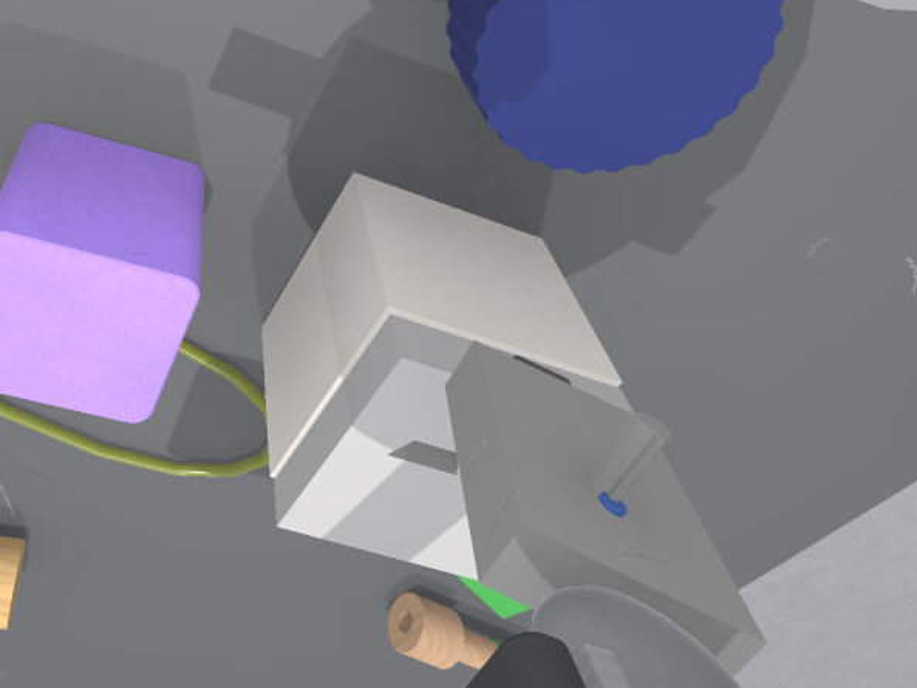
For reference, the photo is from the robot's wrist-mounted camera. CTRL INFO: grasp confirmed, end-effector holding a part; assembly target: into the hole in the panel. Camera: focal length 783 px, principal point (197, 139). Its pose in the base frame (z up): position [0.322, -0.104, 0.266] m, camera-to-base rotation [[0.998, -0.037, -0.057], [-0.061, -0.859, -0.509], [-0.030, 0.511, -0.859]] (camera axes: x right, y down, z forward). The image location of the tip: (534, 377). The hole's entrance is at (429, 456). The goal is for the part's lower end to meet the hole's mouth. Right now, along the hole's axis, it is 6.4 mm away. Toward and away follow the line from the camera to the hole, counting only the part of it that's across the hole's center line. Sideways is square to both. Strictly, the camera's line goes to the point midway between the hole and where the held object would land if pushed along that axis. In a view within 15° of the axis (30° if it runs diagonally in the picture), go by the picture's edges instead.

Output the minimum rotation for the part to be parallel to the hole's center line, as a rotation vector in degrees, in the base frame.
[14, 9, 0]

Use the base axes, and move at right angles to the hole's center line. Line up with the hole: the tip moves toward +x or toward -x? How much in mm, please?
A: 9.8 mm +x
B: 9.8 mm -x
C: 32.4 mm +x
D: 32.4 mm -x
B

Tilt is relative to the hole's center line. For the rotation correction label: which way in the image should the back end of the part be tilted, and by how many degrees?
Right, 4°

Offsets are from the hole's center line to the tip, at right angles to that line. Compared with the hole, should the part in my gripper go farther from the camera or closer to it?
It should go farther from the camera.

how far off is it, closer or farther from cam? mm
closer, 19.3 mm

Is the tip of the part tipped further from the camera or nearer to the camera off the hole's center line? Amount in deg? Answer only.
further, 16°

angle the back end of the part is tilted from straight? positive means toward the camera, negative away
+16°

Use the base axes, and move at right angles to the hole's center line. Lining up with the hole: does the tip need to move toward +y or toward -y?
-y

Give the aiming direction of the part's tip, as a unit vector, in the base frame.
[0.15, -0.24, -0.96]

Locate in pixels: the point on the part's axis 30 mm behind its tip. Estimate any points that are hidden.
(601, 564)

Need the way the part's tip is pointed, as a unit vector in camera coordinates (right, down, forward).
[0.19, -0.29, 0.94]

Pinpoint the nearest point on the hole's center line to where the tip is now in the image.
(439, 493)
